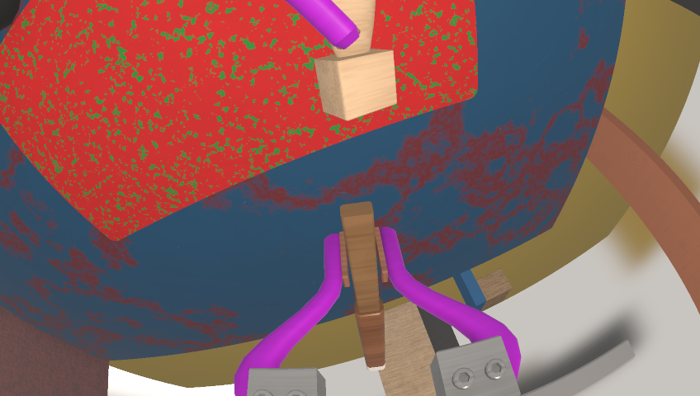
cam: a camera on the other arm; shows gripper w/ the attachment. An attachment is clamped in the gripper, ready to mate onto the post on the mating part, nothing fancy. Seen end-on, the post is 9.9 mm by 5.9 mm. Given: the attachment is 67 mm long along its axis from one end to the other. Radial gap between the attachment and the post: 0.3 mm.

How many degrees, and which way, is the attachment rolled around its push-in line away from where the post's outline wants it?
31° counterclockwise.
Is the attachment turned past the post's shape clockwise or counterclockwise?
counterclockwise
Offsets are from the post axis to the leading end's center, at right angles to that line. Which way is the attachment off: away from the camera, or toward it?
toward
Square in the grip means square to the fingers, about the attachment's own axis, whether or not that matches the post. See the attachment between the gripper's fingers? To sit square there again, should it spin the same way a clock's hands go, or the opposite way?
It should spin the same way as a clock's hands, by 31°.
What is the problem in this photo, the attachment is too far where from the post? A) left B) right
B
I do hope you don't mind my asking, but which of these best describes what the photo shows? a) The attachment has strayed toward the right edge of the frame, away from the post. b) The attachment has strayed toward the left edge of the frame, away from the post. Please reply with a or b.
a
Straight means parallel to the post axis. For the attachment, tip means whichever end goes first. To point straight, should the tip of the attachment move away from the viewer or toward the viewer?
away
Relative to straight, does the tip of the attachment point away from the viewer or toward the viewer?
toward
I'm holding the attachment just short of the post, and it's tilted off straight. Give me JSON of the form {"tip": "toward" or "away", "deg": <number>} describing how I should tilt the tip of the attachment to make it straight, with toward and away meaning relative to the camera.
{"tip": "away", "deg": 2}
